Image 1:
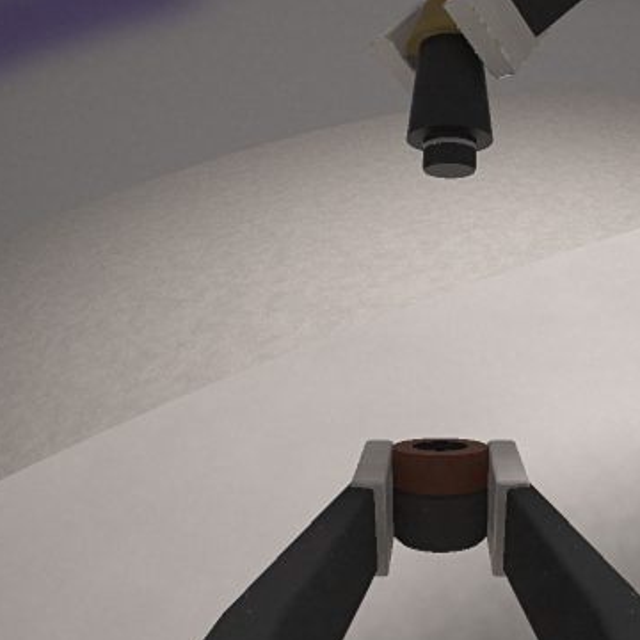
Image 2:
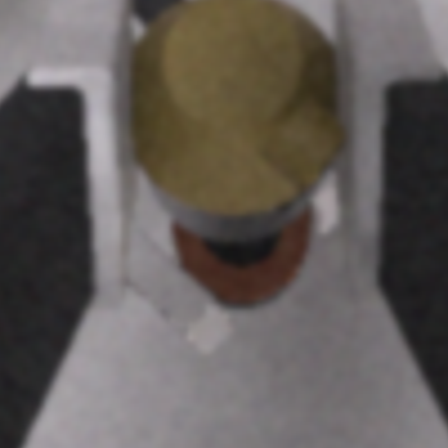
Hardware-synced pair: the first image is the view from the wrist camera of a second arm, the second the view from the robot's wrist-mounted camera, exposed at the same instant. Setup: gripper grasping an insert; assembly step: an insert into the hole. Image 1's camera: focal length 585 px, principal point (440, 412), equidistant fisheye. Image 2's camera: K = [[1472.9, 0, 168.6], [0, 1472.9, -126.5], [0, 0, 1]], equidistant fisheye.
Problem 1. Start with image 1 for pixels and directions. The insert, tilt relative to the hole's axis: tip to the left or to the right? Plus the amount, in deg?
0.7° left

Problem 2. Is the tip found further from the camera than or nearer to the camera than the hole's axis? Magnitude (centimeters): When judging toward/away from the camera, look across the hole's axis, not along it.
0.1 cm further

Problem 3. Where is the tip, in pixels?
(449, 171)

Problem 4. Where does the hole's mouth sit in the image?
(440, 445)

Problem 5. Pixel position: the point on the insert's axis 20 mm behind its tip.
(450, 99)

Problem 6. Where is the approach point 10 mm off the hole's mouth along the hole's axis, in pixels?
(440, 405)

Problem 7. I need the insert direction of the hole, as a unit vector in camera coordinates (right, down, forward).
[0.00, 0.99, 0.12]

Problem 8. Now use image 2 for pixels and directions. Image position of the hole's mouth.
(241, 227)

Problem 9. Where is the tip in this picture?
(234, 163)

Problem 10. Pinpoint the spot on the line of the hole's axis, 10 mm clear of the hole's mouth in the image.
(241, 218)

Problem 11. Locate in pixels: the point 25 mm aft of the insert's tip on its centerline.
(233, 122)

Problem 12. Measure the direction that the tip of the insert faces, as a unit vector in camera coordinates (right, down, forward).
[0.05, 0.36, 0.93]

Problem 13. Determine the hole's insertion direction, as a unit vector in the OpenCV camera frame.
[0.05, 0.38, 0.92]

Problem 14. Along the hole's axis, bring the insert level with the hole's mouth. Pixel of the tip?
(235, 240)

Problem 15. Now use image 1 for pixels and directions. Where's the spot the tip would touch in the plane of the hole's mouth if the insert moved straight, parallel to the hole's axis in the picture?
(449, 445)
